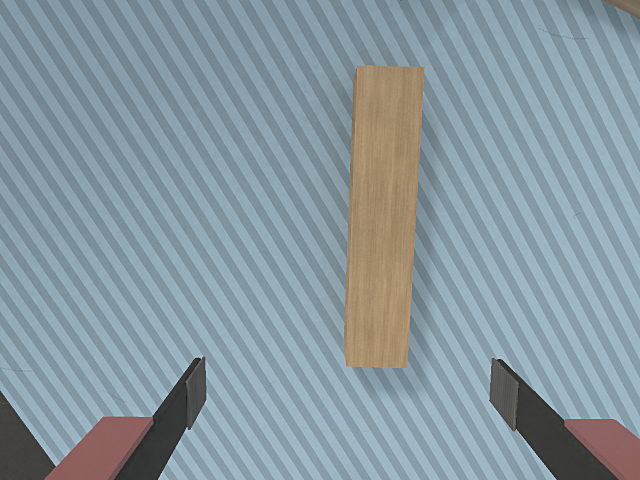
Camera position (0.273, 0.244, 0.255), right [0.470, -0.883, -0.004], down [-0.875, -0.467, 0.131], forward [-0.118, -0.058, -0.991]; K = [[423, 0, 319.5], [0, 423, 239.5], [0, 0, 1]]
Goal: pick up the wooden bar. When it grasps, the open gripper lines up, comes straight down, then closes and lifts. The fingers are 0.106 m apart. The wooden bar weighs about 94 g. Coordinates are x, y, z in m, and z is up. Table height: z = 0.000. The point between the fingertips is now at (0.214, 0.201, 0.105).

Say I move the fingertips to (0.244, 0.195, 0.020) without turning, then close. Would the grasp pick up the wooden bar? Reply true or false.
true

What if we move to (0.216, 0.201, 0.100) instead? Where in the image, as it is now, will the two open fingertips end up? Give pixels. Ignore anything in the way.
(211, 369) and (486, 370)
